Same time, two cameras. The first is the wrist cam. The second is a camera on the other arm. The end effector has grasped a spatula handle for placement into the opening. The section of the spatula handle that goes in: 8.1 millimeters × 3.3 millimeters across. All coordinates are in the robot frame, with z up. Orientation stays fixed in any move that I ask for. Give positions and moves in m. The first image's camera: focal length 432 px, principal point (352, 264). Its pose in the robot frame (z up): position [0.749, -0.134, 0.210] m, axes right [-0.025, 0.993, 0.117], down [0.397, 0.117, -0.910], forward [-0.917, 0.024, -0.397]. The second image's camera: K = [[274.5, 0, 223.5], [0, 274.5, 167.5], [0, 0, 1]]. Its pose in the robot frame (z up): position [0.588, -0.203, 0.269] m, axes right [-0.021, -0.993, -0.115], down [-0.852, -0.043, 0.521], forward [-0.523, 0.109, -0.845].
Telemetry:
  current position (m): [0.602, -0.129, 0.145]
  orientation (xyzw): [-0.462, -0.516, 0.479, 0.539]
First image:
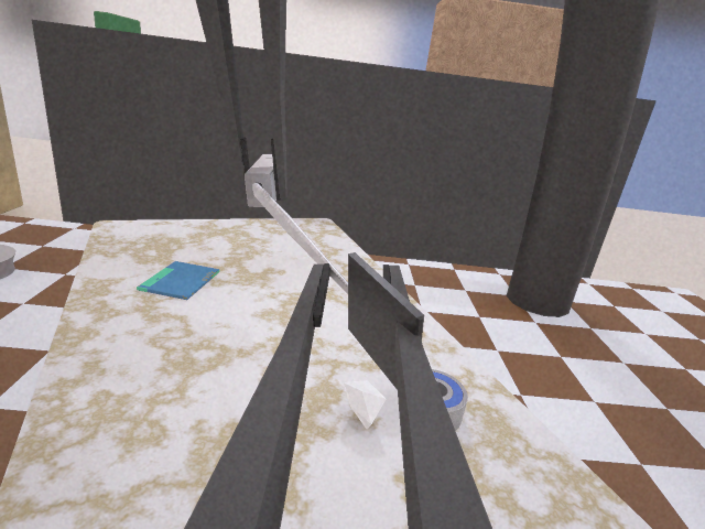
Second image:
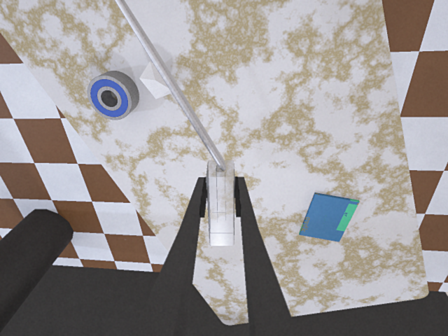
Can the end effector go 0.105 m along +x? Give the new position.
[0.707, -0.129, 0.145]
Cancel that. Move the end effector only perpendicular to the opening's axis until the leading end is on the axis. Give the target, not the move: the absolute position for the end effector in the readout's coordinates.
[0.602, -0.127, 0.143]
